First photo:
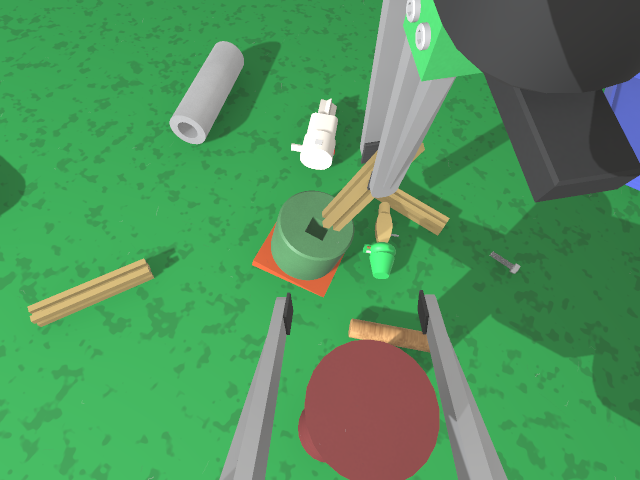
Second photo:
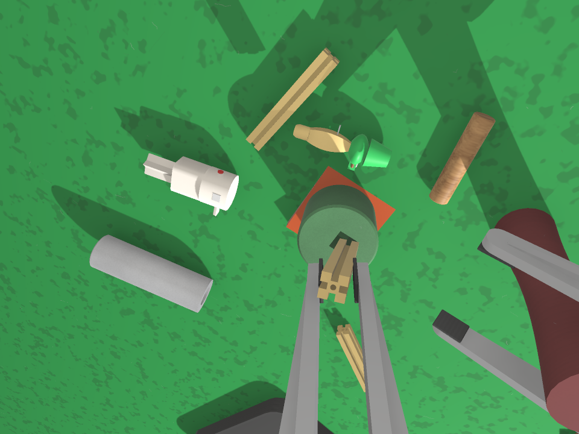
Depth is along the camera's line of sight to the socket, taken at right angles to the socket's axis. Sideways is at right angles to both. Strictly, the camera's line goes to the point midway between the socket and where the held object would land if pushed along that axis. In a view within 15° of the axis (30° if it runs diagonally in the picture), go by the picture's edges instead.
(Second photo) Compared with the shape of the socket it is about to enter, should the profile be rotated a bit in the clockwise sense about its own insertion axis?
Yes

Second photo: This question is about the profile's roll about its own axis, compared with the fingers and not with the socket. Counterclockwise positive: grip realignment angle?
+12°

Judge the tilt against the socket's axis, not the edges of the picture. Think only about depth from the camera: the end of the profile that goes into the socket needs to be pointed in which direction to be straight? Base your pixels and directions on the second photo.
Toward the camera

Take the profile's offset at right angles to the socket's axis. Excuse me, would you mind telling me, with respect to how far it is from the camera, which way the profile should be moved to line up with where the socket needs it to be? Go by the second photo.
Farther from the camera

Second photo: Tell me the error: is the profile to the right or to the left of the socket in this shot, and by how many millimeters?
To the right, 2.5 millimeters

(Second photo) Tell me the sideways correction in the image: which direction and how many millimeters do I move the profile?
Left, 2.5 mm

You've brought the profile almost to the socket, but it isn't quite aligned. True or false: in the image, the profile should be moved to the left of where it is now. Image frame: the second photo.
True

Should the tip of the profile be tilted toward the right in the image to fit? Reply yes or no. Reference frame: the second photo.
no

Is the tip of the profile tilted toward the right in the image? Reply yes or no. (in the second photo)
yes

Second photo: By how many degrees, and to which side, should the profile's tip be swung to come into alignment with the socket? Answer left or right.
4 degrees, left
